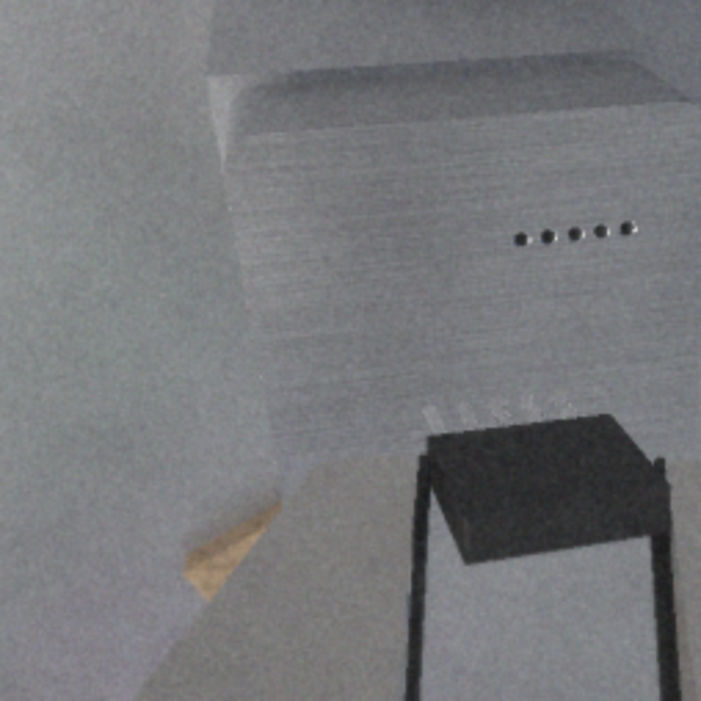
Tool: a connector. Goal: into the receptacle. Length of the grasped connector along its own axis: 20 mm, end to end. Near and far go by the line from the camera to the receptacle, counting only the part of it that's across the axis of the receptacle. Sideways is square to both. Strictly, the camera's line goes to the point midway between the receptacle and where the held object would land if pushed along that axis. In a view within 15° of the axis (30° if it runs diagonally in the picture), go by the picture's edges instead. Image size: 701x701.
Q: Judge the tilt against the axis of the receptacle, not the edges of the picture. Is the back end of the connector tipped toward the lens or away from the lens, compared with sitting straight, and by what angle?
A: Toward the lens, 3.3°
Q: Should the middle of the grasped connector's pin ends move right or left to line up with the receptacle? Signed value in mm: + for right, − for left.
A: 13
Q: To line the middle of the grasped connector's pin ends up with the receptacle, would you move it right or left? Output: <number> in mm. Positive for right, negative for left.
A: 13
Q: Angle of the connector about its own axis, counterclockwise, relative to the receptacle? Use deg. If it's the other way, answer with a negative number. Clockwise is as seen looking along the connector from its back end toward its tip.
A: -3.2
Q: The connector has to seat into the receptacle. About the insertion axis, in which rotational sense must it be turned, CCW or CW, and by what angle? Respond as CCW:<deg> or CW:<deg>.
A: CCW:3.2
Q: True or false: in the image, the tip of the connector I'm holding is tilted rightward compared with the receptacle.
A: False
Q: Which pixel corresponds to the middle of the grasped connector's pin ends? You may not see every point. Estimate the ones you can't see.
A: (494, 403)
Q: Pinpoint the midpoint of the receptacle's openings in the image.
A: (575, 234)
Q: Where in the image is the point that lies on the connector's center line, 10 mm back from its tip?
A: (529, 459)
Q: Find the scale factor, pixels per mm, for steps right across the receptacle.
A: 10.8
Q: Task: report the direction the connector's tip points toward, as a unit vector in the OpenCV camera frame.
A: [-0.32, -0.41, 0.85]
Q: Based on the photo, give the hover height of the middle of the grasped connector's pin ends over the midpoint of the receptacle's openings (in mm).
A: 19
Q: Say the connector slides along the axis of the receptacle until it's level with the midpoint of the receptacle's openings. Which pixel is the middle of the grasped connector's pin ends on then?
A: (454, 304)
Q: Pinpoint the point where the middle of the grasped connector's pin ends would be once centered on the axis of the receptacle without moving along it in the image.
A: (637, 321)
